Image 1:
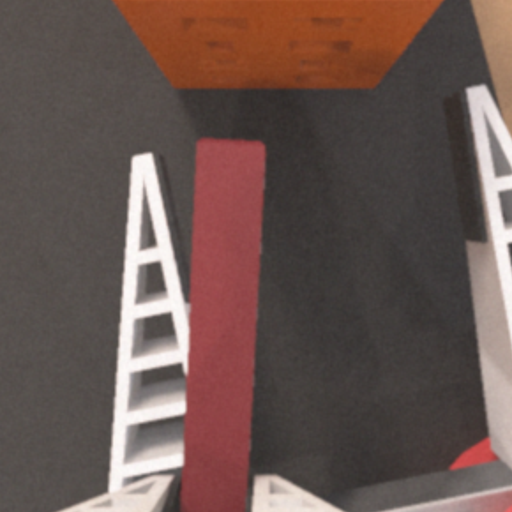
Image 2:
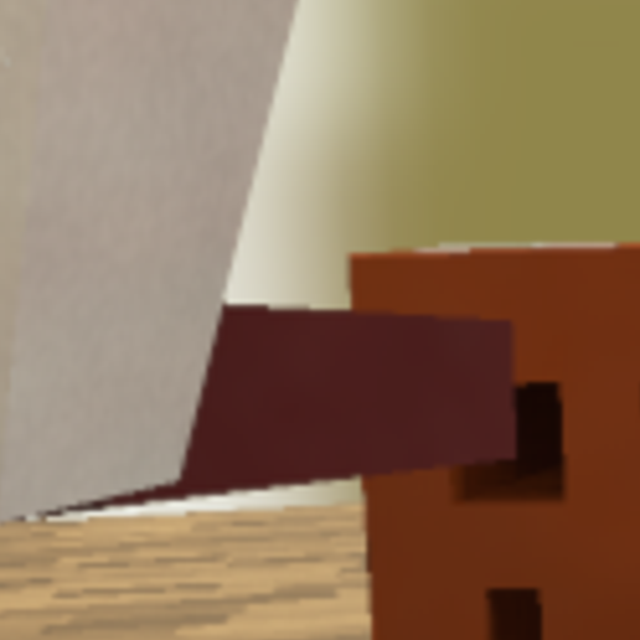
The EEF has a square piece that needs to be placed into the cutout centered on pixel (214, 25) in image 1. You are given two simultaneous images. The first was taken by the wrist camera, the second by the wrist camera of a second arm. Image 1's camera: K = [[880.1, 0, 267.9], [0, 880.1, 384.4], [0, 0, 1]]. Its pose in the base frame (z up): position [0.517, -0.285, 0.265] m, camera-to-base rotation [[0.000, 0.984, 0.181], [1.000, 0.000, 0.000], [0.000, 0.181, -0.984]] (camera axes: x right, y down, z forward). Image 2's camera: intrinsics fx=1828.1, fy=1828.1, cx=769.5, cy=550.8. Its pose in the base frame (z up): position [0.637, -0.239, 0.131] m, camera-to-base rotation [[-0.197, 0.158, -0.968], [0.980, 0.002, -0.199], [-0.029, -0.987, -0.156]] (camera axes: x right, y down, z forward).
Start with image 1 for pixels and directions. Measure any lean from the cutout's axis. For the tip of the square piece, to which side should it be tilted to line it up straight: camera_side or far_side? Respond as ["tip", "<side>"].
["tip", "camera_side"]
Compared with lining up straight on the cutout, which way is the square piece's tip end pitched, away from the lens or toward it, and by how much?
Away from the lens, 3°
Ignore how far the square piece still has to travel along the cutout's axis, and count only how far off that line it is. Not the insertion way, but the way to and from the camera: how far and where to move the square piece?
6.2 mm farther from the camera
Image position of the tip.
[232, 144]
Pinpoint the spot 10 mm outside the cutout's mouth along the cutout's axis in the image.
[215, 90]
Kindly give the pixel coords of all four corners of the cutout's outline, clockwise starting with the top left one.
[178, 17], [246, 17], [248, 32], [184, 32]
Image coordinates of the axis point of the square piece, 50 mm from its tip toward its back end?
[217, 457]
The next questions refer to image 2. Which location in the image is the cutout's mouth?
[505, 444]
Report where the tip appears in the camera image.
[454, 390]
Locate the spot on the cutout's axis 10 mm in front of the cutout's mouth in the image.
[464, 456]
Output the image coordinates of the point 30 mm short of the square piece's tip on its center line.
[247, 396]
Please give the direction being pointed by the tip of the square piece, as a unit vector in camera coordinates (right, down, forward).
[0.25, -0.10, 0.96]
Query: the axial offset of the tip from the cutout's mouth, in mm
19.0 mm
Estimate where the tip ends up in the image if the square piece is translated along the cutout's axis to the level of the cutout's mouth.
[534, 374]
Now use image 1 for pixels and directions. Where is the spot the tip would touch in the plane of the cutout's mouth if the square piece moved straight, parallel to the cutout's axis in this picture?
[231, 16]
